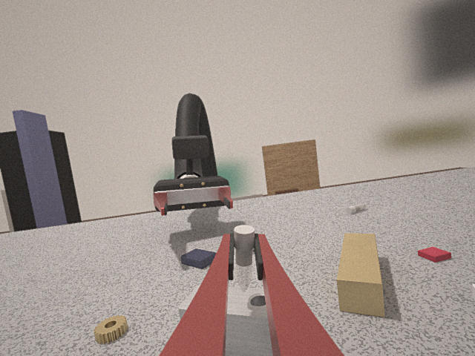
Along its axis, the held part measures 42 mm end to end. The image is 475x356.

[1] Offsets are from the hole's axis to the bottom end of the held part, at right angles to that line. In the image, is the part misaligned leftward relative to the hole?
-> Yes
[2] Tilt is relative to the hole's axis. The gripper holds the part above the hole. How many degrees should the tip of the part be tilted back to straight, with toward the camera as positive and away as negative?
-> +8°
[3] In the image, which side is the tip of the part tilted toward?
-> Left
